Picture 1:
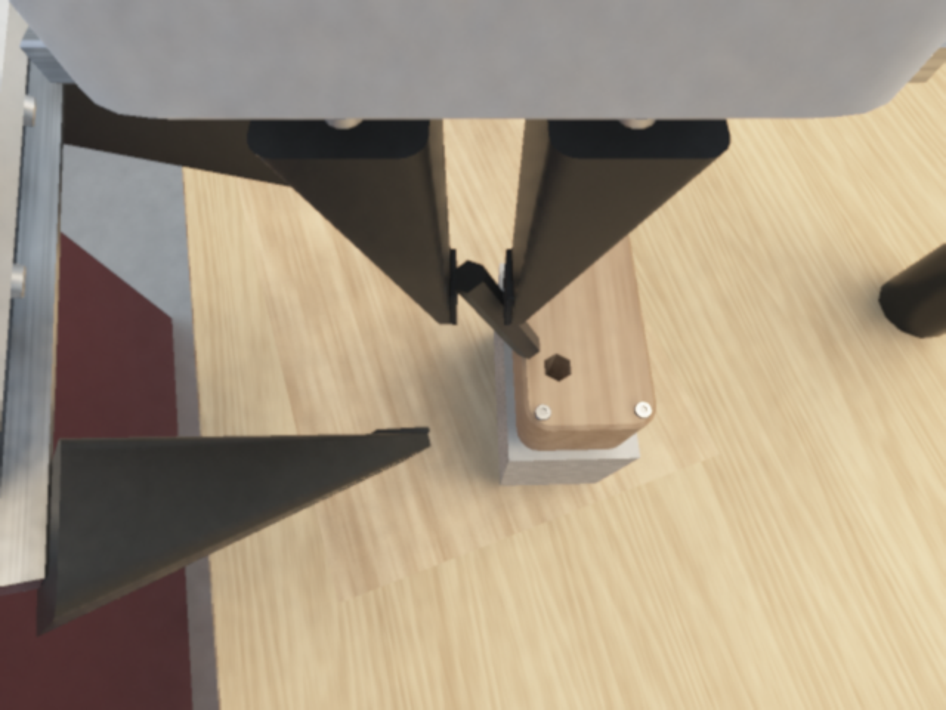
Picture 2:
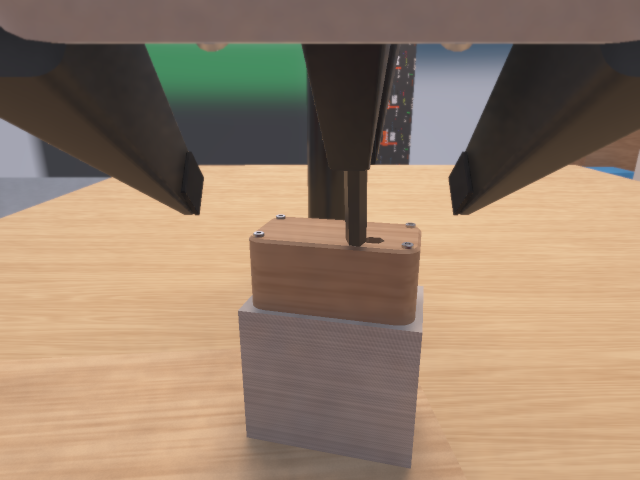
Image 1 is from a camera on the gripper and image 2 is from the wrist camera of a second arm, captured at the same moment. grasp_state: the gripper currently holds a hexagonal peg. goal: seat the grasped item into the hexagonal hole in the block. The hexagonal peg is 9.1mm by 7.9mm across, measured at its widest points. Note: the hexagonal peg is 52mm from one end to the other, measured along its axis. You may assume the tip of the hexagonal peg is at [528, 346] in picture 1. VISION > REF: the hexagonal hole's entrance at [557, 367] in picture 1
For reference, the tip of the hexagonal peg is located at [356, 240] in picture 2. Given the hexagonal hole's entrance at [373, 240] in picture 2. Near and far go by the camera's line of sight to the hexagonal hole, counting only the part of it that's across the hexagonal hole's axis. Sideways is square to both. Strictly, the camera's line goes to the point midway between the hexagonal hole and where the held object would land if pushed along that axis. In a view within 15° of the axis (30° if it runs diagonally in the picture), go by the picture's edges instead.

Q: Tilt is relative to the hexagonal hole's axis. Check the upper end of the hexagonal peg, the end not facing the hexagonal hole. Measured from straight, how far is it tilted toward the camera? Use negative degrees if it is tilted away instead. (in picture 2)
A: 22°
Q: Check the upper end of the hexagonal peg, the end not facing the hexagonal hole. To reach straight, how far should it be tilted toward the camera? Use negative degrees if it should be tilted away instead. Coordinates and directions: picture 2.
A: -22°
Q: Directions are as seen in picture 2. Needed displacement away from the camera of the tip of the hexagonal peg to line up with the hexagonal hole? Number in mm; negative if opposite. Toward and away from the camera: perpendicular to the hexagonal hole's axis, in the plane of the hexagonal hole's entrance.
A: 9
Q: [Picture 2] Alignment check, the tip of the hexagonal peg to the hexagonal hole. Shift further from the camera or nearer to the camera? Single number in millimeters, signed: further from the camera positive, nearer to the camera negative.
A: 9
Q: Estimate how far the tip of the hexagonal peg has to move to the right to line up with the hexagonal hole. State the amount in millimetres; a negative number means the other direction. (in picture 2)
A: 8
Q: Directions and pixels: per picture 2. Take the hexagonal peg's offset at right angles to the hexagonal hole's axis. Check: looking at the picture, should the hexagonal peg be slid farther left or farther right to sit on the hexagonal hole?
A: Farther right
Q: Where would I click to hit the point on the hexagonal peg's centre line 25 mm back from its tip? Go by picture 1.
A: [504, 318]
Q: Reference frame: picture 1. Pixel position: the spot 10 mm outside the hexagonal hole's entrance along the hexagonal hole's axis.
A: [562, 356]
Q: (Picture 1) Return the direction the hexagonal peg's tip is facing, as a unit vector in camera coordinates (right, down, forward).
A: [0.37, 0.30, 0.88]
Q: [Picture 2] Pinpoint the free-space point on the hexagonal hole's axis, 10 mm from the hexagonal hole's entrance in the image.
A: [374, 218]
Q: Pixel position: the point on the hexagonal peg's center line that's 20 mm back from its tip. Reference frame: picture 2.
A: [355, 201]
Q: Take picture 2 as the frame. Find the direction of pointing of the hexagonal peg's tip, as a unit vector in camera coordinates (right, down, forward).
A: [0.06, 0.77, 0.64]
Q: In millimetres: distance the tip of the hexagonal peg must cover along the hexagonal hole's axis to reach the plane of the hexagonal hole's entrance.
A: 3 mm
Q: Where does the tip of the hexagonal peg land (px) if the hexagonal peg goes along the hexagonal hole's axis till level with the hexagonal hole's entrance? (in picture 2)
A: [355, 245]
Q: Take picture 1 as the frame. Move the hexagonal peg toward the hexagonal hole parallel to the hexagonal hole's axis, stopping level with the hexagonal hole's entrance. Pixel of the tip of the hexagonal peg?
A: [527, 349]
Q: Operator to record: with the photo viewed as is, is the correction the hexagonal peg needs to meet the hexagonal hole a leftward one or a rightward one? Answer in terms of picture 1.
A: Rightward
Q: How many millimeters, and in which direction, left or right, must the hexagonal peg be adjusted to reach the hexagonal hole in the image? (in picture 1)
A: 11 mm, right
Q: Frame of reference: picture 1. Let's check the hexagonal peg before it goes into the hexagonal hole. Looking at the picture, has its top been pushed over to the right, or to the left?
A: Left
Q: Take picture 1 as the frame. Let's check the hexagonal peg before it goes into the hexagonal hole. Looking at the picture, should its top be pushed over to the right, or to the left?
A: Right
